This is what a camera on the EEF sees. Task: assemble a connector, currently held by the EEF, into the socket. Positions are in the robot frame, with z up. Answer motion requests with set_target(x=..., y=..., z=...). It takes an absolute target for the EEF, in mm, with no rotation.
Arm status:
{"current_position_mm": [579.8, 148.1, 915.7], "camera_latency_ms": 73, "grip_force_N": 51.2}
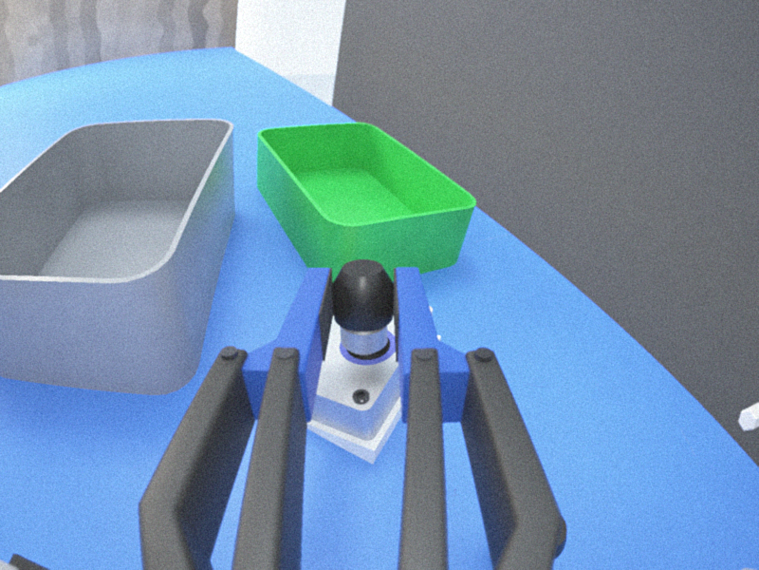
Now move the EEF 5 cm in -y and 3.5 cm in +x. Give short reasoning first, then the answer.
Now at [579.8, 148.1, 915.7]
Move by [35.0, -50.0, 0.0]
x: 579.8 + 35.0 = 614.8
y: 148.1 - 50.0 = 98.1
z: 915.7 + 0.0 = 915.7
So: set_target(x=614.8, y=98.1, z=915.7)
